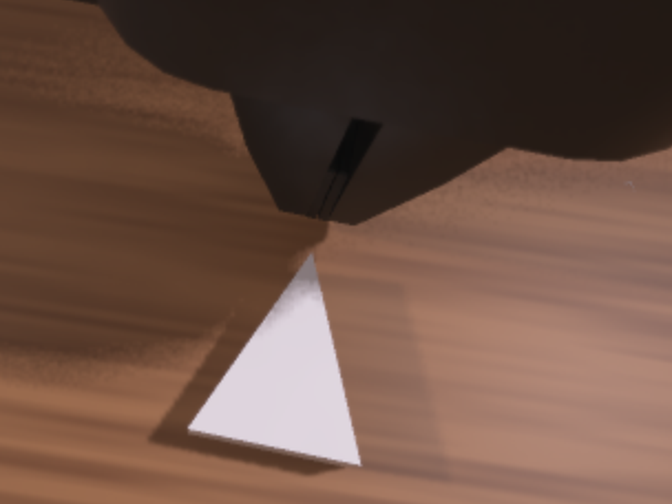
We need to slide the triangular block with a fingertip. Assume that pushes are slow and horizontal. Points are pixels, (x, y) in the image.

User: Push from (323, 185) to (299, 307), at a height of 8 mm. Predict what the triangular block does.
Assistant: It slides along with almost no turn.
